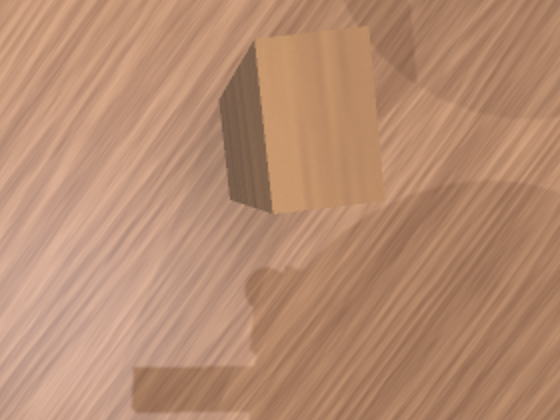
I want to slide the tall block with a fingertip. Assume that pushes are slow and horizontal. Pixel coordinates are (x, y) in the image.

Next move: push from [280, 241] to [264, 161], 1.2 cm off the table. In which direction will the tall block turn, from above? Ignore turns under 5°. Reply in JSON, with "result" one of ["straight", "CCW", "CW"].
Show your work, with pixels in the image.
In the image, it goes mostly up.
The center of mass is at [280, 136]. Projected to the push's height, it's at [260, 144].
The push's line passes through the center of mass.
Pushing up, through the center of mass, slides it with almost no turn.
Answer: {"result": "straight"}
